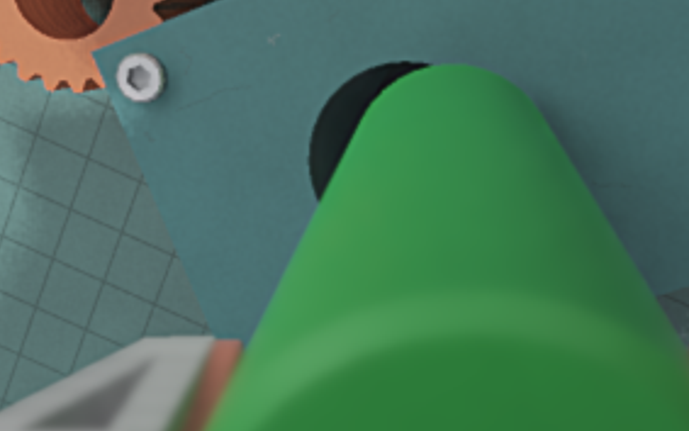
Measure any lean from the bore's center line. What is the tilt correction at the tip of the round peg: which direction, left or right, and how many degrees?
Right, 7°

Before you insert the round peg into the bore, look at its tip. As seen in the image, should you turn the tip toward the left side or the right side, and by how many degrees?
The right side, 7 degrees

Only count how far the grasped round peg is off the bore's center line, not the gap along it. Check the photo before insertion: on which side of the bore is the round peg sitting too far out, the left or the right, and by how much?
The right, 6.2 mm

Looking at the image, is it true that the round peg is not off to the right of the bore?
No

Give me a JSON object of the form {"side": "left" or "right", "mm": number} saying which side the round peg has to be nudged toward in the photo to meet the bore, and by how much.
{"side": "left", "mm": 6.2}

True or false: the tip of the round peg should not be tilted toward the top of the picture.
True

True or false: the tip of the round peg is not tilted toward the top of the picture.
False
